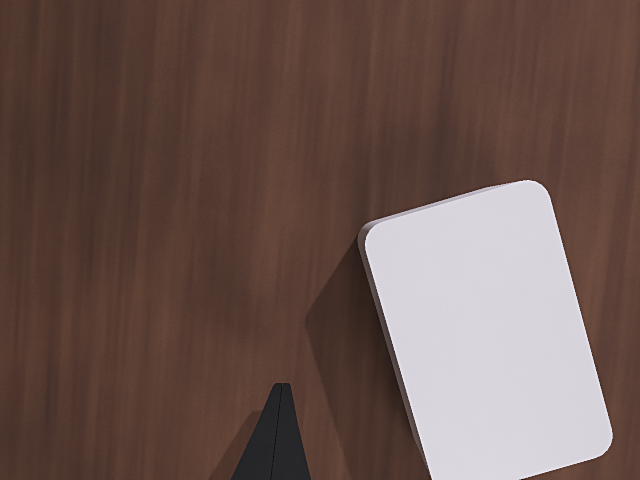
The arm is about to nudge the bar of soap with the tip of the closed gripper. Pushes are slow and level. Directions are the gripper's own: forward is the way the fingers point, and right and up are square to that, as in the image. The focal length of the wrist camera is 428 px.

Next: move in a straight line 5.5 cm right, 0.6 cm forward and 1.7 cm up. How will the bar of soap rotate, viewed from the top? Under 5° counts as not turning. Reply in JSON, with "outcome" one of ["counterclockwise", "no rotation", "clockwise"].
{"outcome": "no rotation"}
